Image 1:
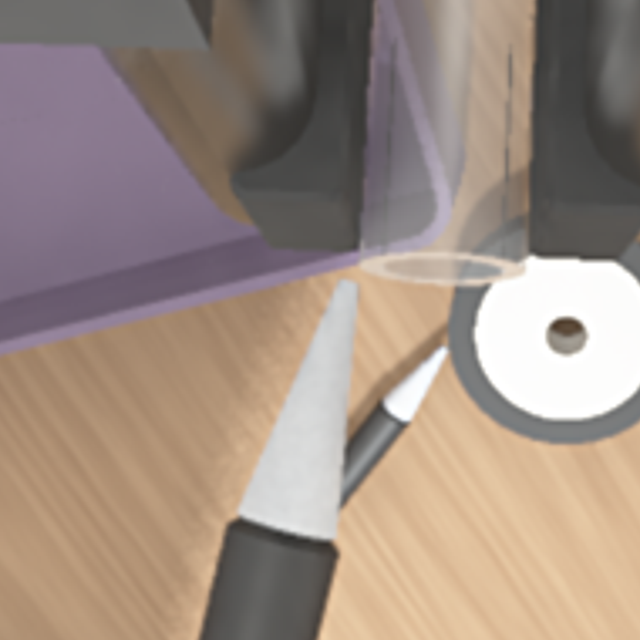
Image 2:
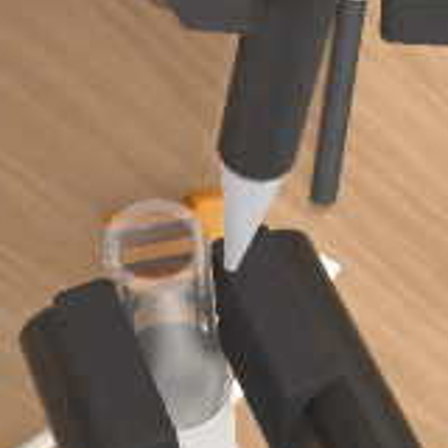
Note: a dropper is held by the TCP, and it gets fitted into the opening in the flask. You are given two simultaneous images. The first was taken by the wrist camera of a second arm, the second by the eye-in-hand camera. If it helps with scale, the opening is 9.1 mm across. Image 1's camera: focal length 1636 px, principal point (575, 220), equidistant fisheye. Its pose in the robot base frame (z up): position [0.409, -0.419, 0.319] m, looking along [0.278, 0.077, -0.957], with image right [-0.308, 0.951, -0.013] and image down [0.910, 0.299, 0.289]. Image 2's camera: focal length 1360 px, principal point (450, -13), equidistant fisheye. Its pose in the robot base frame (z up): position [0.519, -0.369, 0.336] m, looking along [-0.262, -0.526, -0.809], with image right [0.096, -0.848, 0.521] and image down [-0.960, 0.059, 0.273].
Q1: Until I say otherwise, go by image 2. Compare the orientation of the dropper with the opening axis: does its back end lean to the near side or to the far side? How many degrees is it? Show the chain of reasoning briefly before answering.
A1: Leading end at (230, 266)
30 mm back along its center line: (276, 66)
If it were straight, that would be at (227, 108)
The difference has a component of 44.4 px to the far side
At about 8.53 px/mm, that's 44.4 / 8.53 = 5.2 mm
Its back end leans asin(5.2 / 30) = 10° that way, so its leading end points to the near side
Answer: 10° to the far side

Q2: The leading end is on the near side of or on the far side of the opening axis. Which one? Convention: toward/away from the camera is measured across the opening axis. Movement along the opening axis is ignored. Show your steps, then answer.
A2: Image 2: leading end at (230, 266), opening at (155, 245)
Image 1: leading end at (349, 281), opening at (443, 269)
Let g be the gap along the axis, d the offset away from image 2's camera, and s the offset to the right in image 2
s ≈ 8.2 mm
In image 2 it looks -3.2 mm out along the axis: 0.5 g + 0.86 d - 0.05 s = -3.2
In image 1 it looks 1.1 mm out along the axis: 0.98 g + 0.17 d - 0.06 s = 1.1
Solving: g = 2.4 mm, d = -4.7 mm
Answer: near side

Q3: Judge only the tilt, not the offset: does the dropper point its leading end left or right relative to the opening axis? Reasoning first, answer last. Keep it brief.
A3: Leading end at (230, 266)
30 mm back along its center line: (276, 66)
If it were straight, that would be at (227, 108)
The difference has a component of 53.9 px right
At about 10.56 px/mm, that's 53.9 / 10.56 = 5.1 mm
Its back end leans asin(5.1 / 30) = 10° that way, so its leading end points left
Answer: left
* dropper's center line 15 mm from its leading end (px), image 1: (295, 490)
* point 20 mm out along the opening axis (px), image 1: (433, 541)
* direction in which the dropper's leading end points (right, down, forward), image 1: [0.25, -0.96, 0.11]
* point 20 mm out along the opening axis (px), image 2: (144, 146)
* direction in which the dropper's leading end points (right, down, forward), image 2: [-0.25, 0.77, 0.58]
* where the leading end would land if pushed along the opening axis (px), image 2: (231, 276)
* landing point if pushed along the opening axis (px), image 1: (351, 247)
